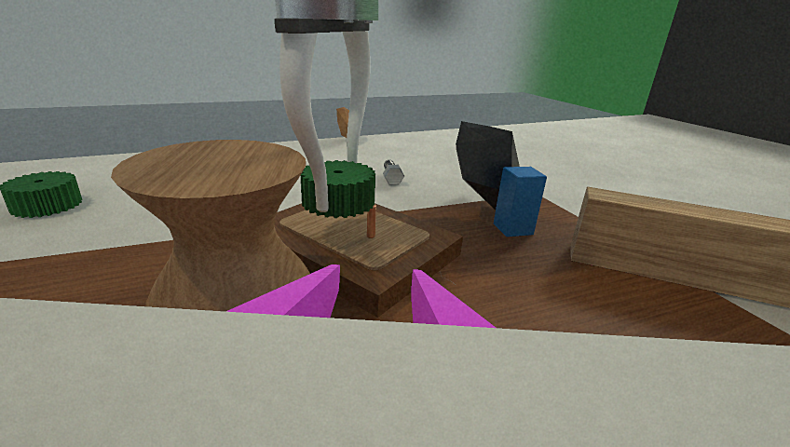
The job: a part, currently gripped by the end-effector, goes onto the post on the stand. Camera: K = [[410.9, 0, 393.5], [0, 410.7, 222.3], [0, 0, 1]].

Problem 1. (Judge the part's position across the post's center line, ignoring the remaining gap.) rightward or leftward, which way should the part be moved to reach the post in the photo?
rightward

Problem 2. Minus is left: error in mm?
-22 mm

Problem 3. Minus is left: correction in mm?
22 mm
